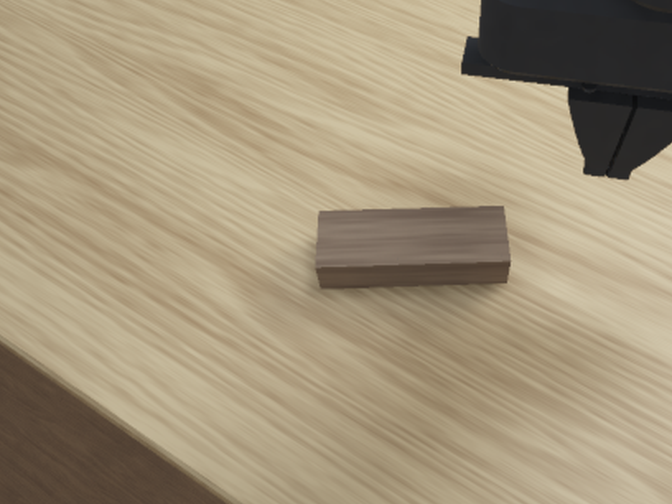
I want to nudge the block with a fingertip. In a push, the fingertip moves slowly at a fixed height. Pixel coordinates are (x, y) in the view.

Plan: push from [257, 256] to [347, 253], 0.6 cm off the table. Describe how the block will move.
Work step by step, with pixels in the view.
In the view, it goes mostly right.
The center of mass is at [413, 247].
The push's line passes through the center of mass.
Pushing right, through the center of mass, slides it with almost no turn.
Answer: It slides along with almost no turn.
